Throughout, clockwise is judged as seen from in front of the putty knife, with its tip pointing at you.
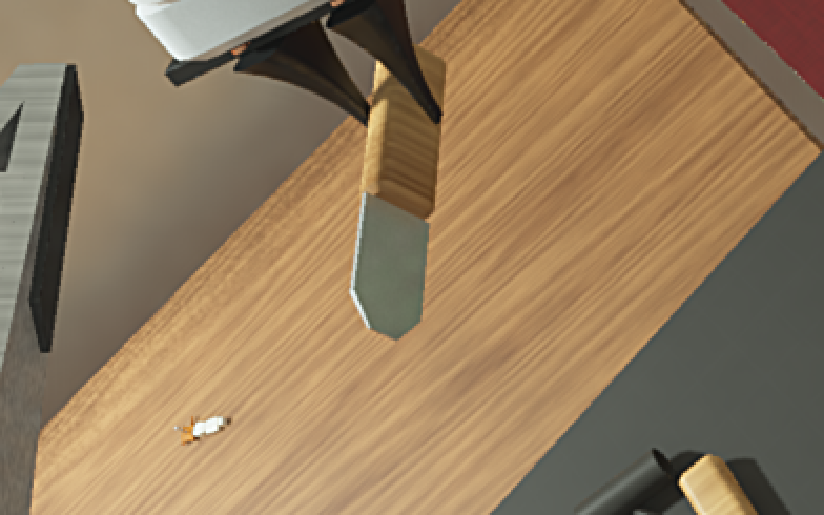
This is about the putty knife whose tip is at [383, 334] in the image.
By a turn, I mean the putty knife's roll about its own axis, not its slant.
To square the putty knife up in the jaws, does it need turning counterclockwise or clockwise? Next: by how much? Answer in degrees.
17° clockwise
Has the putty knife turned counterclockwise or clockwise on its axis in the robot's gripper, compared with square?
Counterclockwise
